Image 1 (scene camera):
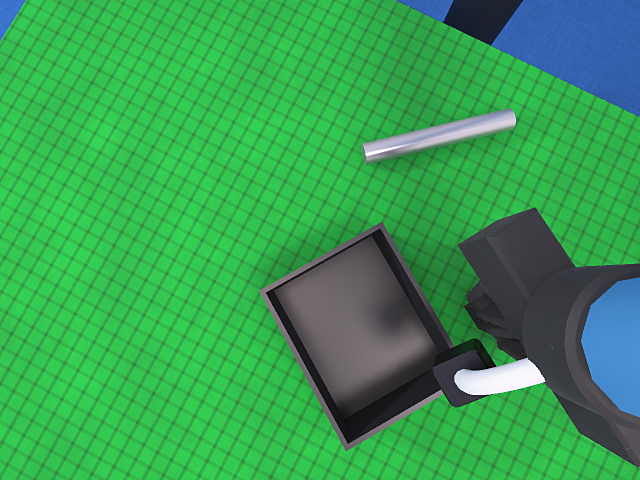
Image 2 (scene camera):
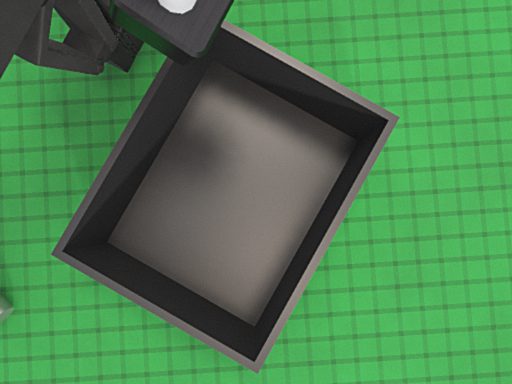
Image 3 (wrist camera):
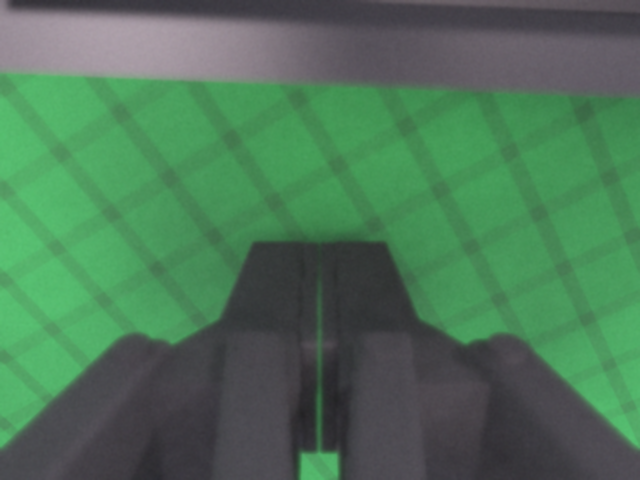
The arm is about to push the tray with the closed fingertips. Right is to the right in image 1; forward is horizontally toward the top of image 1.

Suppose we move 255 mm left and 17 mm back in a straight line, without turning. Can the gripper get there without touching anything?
No.
